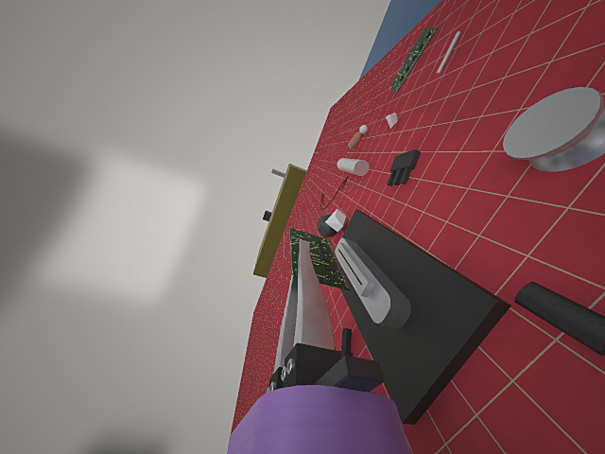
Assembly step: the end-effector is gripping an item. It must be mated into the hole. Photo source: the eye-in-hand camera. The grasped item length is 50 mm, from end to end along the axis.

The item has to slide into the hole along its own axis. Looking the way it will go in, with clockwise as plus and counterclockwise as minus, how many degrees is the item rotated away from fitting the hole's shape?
+7°

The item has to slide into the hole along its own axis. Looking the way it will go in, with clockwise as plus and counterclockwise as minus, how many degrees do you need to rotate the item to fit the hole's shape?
-7°

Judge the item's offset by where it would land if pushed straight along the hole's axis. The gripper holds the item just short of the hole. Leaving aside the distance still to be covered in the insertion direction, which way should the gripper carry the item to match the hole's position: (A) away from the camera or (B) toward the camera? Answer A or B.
A

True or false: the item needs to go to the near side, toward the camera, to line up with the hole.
False

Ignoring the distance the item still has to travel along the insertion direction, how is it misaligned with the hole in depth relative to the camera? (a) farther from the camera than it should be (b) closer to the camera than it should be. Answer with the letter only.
b

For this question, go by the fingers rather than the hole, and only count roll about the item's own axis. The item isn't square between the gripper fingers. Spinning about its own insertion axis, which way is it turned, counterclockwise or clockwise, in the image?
counterclockwise

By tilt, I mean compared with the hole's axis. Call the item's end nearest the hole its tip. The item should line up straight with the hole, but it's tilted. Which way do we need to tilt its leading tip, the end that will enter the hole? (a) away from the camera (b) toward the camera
b

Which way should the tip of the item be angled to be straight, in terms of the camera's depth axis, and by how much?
Toward the camera, 2°

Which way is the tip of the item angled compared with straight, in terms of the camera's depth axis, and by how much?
Away from the camera, 2°
